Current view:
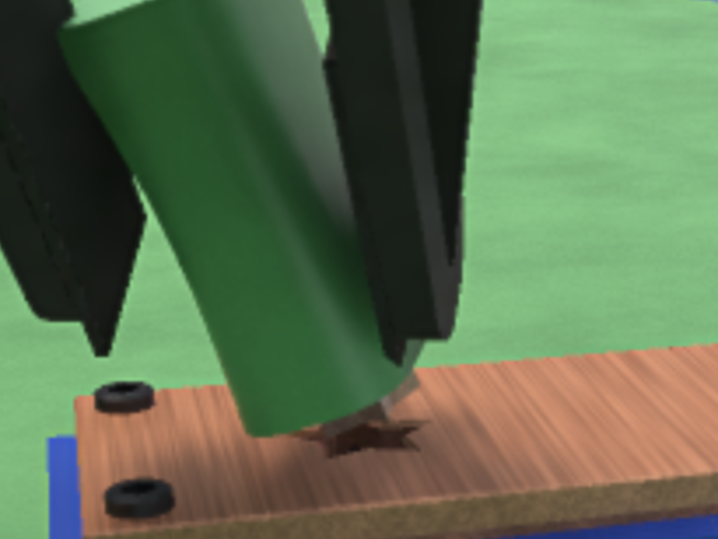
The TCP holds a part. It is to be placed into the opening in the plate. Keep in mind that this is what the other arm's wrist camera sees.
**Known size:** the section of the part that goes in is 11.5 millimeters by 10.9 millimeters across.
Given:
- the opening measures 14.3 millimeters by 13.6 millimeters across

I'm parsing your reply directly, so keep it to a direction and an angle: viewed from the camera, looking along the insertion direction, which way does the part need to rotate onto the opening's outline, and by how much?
counterclockwise 24°
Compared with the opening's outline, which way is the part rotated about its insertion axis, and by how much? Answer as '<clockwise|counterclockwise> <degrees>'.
clockwise 24
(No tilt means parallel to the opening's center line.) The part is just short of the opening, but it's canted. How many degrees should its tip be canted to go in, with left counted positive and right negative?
+21°
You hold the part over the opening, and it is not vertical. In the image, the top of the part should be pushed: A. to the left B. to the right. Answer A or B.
B
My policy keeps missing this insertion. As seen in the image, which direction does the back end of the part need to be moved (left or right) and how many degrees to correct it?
Right, 21 degrees
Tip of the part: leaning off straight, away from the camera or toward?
Away
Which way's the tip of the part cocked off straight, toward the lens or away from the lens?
Away
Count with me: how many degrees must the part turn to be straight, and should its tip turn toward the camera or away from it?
3 degrees, toward the camera.
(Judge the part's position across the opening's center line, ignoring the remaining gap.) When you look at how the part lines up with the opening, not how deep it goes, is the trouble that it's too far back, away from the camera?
No
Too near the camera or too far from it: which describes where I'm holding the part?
Too near the camera.
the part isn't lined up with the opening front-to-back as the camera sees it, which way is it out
forward, toward the camera
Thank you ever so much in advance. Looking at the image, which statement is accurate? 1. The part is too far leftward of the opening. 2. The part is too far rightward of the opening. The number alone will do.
2
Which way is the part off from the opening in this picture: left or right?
right
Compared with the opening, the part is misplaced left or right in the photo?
Right
